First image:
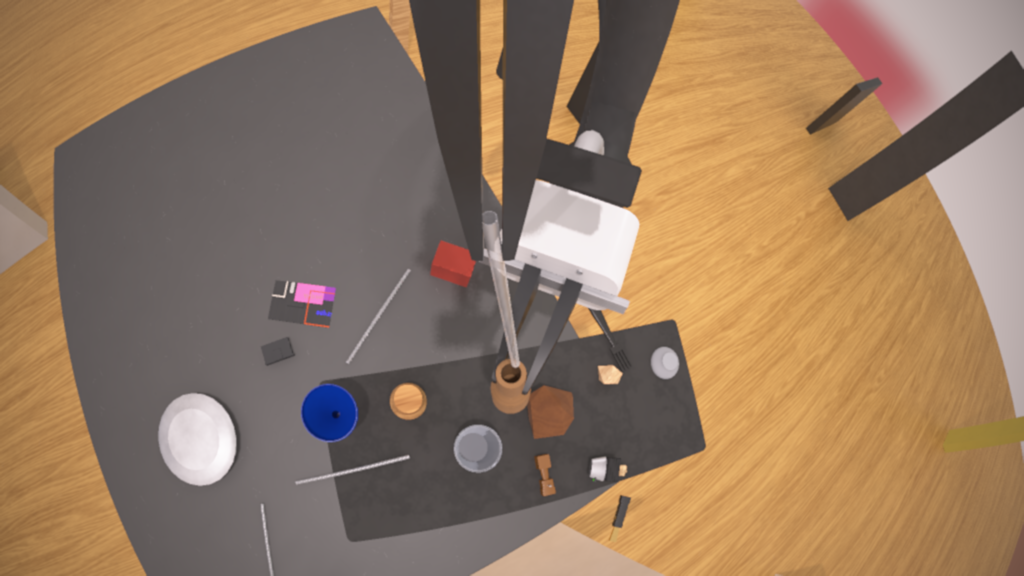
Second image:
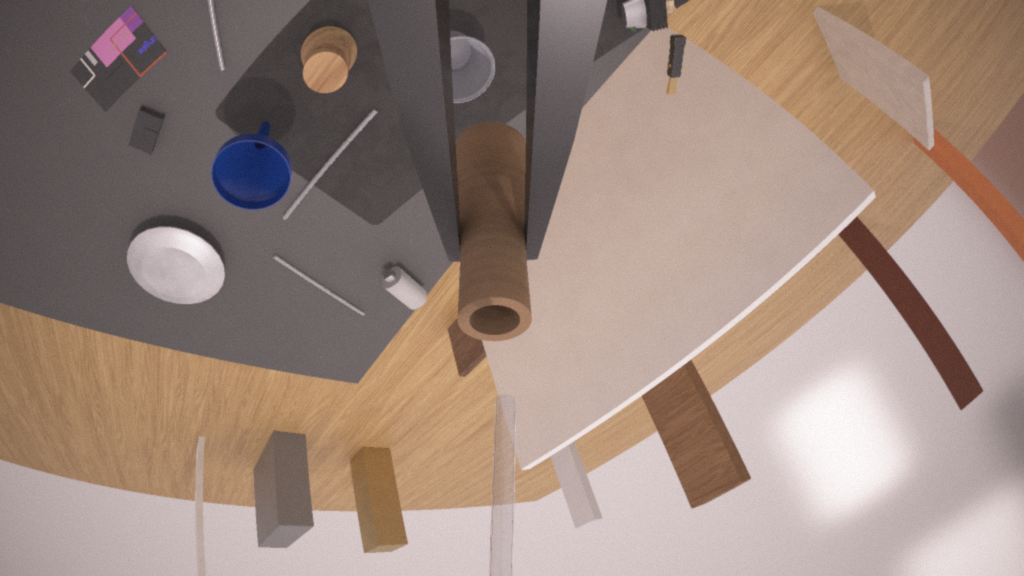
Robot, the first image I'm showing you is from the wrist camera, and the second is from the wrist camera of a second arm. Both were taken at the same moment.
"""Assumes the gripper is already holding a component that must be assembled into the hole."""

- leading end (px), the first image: (515, 363)
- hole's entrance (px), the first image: (511, 373)
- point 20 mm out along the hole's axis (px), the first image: (511, 365)
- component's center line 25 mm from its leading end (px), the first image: (513, 351)
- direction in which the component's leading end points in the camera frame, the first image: [0.08, 0.41, 0.91]
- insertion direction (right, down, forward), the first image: [0.02, 0.41, 0.91]
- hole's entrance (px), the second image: (494, 320)
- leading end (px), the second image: (505, 398)
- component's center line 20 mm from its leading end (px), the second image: (503, 487)
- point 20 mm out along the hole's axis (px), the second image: (496, 392)
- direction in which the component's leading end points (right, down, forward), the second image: [0.03, -0.78, 0.63]
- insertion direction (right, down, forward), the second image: [-0.03, -0.76, 0.65]
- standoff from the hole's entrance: 22.3 mm
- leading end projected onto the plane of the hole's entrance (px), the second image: (502, 317)
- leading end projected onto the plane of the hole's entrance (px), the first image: (515, 372)
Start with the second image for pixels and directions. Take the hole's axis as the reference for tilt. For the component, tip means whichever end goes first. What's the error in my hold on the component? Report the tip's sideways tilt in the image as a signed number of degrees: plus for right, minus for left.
3.3°
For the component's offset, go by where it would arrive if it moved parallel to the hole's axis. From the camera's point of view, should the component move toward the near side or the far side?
Toward the far side.
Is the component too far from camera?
No
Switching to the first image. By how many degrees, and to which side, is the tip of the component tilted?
3.4° to the right
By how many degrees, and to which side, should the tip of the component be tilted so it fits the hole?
3.4° to the left
